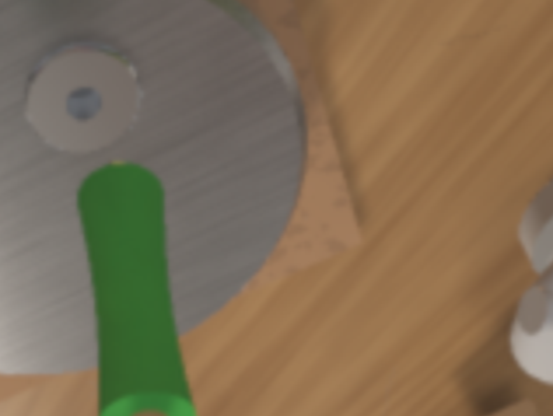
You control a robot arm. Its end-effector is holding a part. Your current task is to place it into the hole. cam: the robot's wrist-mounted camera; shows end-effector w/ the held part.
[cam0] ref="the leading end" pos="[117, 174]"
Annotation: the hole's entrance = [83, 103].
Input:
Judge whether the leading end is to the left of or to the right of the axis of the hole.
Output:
right
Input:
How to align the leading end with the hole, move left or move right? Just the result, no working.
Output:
left
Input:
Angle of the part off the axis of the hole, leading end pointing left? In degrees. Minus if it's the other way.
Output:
-6
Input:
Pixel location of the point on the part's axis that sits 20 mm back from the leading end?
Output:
[129, 268]
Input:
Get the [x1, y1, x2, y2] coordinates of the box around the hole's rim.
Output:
[65, 87, 102, 120]
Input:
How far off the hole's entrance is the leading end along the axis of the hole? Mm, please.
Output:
18 mm
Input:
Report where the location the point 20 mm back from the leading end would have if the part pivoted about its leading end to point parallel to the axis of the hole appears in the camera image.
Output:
[142, 267]
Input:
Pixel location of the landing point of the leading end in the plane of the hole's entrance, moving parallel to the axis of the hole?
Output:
[97, 96]
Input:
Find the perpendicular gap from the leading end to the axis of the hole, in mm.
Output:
3 mm
